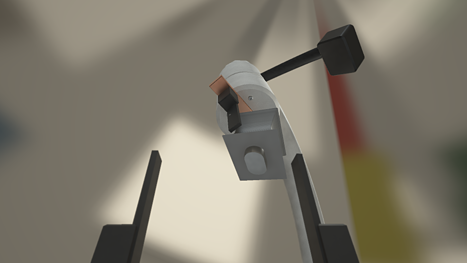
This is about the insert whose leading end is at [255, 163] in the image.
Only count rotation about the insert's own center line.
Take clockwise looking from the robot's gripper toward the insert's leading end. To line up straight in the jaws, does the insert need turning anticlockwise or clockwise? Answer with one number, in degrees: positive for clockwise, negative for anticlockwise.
+23
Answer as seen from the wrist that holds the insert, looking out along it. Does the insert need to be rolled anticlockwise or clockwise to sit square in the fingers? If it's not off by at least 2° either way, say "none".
Clockwise
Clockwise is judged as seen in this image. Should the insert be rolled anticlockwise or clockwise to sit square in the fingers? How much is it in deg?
Anticlockwise, 23°
